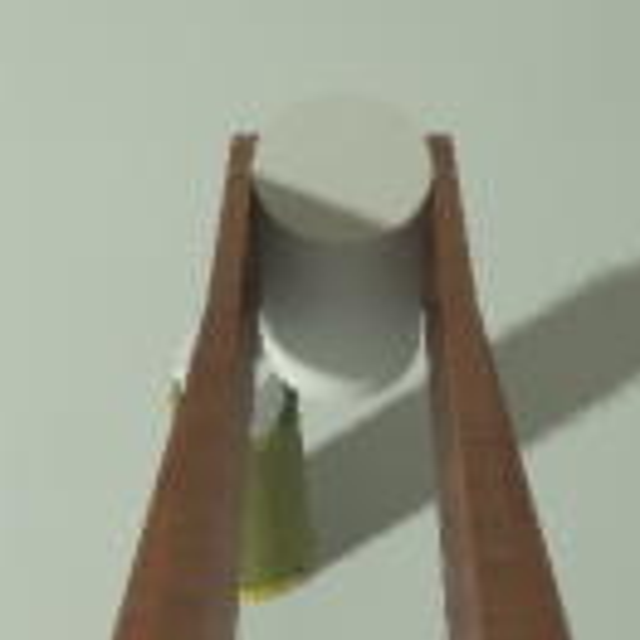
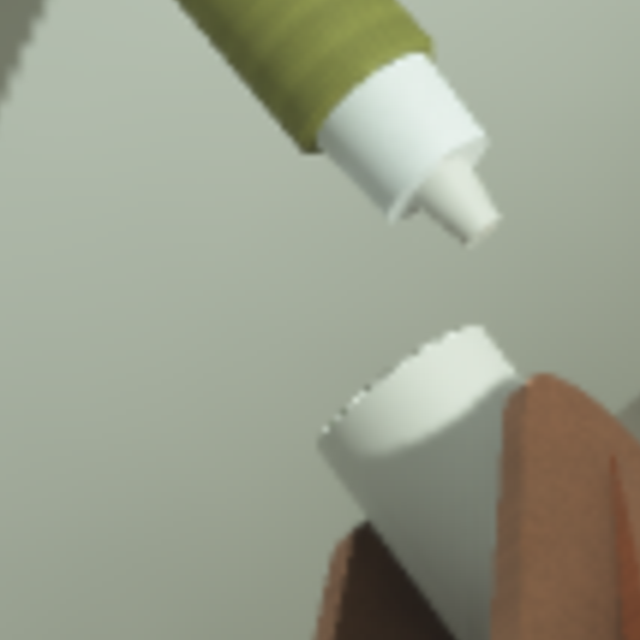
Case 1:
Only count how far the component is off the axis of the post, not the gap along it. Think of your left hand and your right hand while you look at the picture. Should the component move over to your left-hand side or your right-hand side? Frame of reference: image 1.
It should move over to the left-hand side.
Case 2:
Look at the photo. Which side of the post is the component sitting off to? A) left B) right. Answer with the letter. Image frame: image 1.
B
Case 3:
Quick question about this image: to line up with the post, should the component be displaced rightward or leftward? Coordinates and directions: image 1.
It should be displaced leftward.
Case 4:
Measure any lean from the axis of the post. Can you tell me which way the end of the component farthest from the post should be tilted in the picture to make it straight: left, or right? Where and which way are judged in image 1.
Left
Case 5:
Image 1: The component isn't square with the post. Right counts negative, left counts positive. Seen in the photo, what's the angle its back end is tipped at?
-2°
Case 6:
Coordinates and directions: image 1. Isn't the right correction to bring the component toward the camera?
No
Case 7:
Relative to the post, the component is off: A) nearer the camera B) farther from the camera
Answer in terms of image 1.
A
